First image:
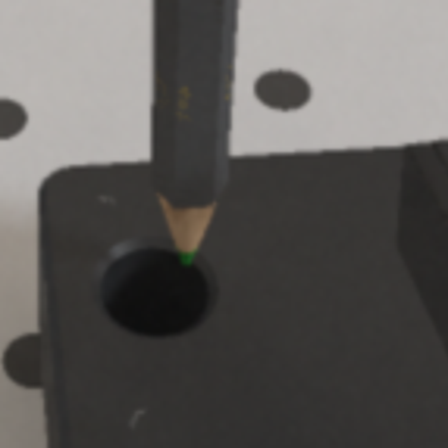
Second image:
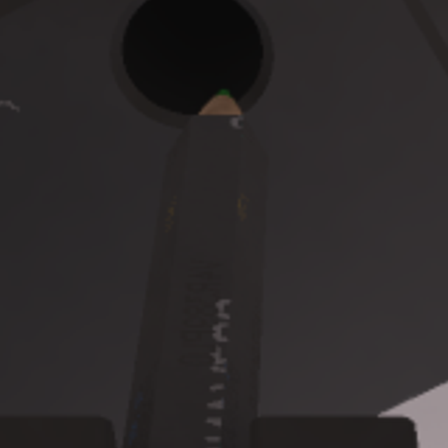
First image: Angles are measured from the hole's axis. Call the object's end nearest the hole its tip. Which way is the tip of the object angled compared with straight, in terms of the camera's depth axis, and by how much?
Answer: Toward the camera, 2°
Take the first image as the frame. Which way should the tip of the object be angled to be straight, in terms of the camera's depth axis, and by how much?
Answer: Away from the camera, 2°
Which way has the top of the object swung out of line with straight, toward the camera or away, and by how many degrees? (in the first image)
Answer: Away from the camera, 2°
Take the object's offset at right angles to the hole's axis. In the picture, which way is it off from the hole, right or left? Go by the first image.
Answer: right
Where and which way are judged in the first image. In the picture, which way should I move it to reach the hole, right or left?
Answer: left
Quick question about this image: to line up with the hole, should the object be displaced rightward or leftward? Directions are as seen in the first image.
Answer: It should be displaced leftward.
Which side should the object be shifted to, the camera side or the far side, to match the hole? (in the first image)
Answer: The camera side, 2.0 mm.
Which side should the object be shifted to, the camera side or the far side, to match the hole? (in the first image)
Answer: The camera side, 2.0 mm.
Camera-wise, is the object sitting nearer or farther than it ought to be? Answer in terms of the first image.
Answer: farther
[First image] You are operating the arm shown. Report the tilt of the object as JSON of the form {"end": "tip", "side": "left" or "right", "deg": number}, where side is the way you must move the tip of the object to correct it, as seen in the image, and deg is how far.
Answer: {"end": "tip", "side": "left", "deg": 3}
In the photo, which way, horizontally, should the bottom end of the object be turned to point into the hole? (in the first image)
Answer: Left
